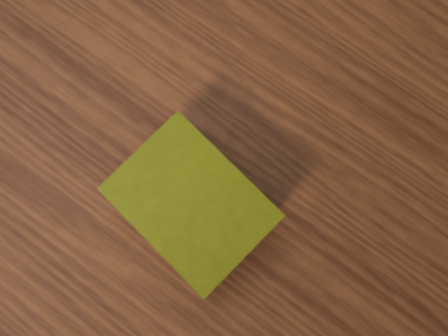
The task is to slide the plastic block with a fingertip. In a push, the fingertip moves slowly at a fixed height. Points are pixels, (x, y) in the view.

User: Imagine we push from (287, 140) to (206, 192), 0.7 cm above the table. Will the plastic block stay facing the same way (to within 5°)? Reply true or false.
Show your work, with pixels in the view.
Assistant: In the view, it goes mostly left.
The center of mass is at (188, 204).
The push's line passes through the center of mass.
Pushing left, through the center of mass, slides it with almost no turn.
Answer: true
